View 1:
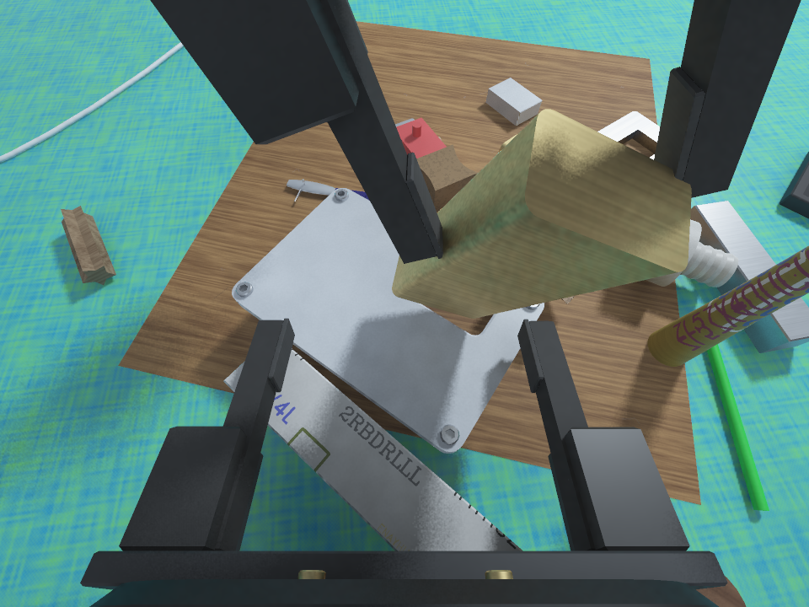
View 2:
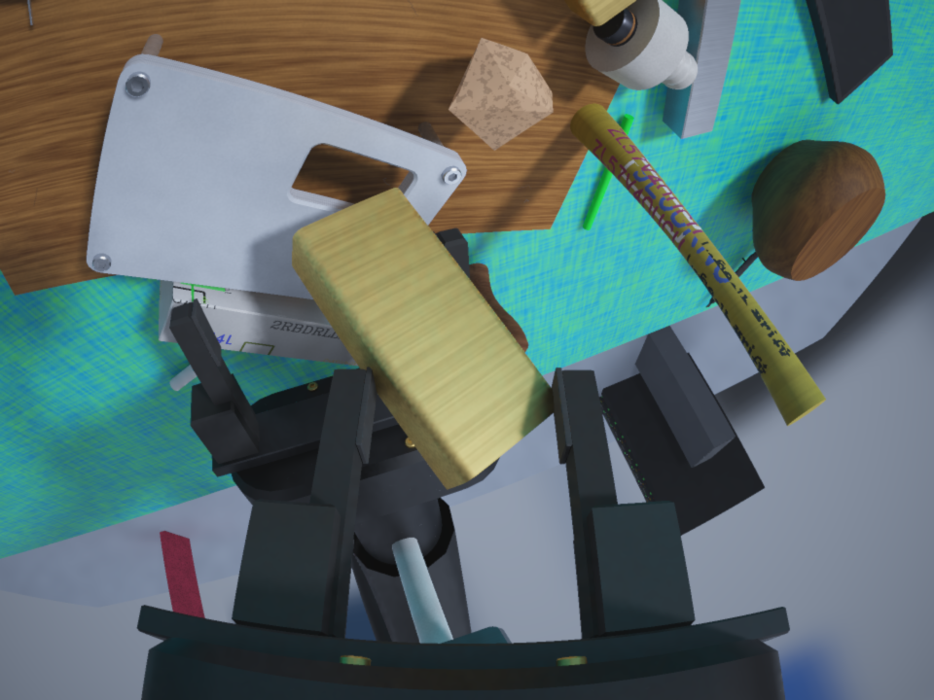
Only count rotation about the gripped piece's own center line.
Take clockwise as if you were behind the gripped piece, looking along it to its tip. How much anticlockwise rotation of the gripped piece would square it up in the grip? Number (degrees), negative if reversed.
23
